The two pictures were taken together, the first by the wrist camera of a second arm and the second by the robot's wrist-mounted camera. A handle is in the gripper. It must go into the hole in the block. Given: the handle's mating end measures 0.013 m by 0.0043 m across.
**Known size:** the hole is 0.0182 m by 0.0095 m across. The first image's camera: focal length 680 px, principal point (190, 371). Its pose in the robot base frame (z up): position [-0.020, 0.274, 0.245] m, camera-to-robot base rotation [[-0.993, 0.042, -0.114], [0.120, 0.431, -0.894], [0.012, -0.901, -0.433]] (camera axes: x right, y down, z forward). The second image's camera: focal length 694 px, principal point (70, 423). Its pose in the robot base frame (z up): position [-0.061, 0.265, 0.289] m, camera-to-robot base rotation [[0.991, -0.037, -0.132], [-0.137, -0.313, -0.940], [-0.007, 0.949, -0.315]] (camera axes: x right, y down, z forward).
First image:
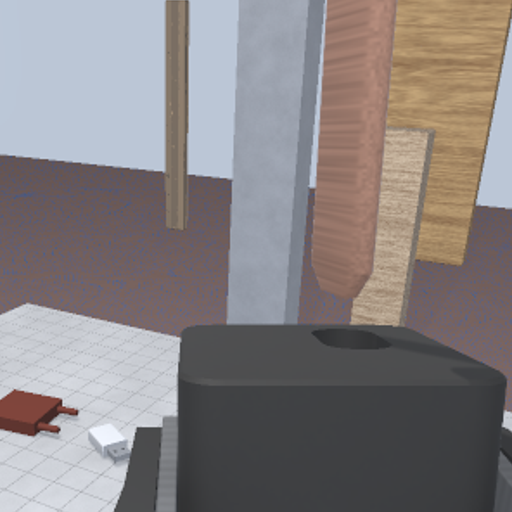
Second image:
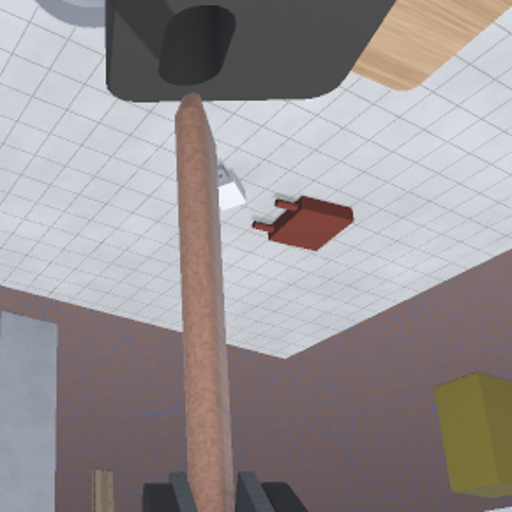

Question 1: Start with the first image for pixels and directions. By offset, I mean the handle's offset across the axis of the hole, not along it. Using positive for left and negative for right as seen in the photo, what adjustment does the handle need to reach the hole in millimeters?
-1.9 mm

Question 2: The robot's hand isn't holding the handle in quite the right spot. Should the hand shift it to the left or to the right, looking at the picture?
It should shift it to the right.

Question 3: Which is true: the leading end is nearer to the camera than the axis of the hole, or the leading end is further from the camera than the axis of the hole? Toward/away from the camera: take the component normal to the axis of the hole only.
further

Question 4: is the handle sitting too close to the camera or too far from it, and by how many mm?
too far from the camera, 5.0 mm

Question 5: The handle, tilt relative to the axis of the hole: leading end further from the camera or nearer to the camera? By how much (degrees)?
6.4 degrees further

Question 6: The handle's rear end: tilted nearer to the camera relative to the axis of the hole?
yes

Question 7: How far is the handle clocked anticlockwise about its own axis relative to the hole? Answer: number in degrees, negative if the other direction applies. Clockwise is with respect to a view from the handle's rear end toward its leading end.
+21.1

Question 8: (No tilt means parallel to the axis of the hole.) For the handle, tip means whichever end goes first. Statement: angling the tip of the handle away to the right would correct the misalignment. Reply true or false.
true

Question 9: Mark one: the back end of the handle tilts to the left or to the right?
right

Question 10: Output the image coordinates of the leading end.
(338, 293)

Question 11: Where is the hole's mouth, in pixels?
(349, 338)

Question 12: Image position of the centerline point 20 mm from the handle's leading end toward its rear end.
(349, 153)

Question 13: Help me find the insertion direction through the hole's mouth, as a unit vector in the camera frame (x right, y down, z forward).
[0.00, 0.98, 0.21]

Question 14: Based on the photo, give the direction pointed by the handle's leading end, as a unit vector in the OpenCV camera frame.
[0.00, 0.95, 0.32]

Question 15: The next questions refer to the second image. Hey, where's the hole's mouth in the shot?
(195, 48)

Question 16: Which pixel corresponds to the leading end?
(195, 109)

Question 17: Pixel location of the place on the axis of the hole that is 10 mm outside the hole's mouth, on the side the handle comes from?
(196, 116)

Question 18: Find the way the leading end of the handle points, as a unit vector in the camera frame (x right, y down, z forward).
[0.00, -0.98, 0.20]

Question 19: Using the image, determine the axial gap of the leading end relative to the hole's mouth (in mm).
6.0

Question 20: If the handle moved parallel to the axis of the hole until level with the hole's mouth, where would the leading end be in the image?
(194, 70)

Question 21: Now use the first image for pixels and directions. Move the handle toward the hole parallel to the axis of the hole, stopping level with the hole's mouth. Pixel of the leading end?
(336, 332)
